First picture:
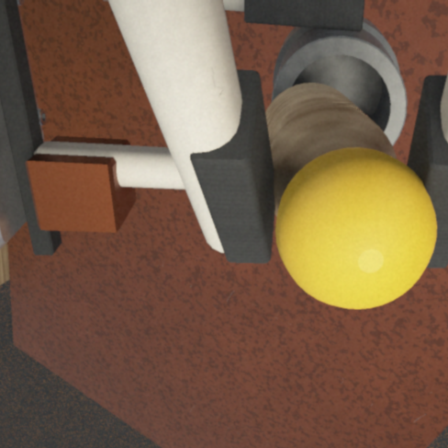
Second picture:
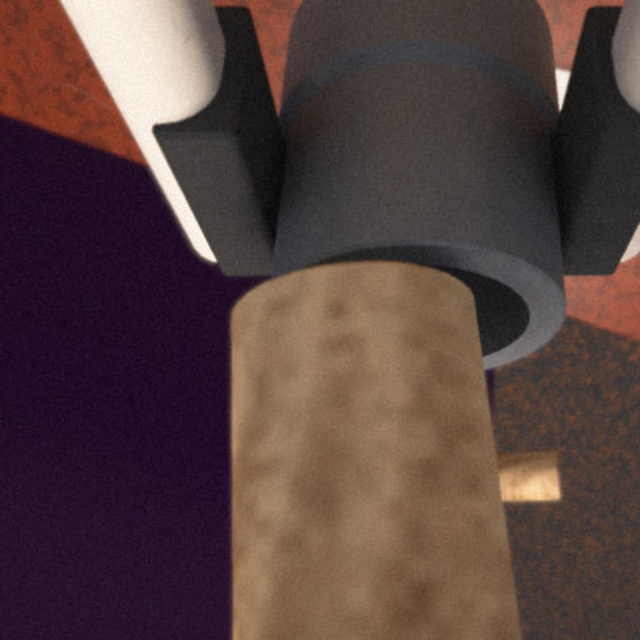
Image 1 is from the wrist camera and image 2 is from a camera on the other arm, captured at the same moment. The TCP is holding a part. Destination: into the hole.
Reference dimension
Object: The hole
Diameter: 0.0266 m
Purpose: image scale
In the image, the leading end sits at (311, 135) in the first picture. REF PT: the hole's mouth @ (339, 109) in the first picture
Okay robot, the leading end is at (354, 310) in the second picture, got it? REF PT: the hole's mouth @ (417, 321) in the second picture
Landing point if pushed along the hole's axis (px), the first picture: (311, 133)
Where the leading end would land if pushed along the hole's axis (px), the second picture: (355, 294)
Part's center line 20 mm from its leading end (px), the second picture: (368, 497)
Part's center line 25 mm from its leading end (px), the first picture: (322, 158)
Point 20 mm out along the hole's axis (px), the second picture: (414, 491)
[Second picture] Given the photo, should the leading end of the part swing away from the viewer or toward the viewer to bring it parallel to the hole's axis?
Away
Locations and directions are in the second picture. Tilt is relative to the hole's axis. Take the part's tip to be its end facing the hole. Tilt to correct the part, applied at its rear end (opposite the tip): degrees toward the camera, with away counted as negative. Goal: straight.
6°
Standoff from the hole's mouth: 2.1 mm
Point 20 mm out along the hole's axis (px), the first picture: (341, 132)
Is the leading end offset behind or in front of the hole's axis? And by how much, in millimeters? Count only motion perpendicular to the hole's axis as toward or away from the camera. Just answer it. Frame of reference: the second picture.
6.4 mm in front
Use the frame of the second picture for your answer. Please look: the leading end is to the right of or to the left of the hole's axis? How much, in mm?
7.2 mm left
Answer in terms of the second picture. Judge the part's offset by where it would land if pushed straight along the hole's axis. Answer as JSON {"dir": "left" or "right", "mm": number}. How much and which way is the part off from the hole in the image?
{"dir": "left", "mm": 7.2}
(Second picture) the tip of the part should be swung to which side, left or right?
right
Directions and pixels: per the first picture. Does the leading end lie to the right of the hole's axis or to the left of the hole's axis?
Left
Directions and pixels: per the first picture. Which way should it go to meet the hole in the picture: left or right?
Right
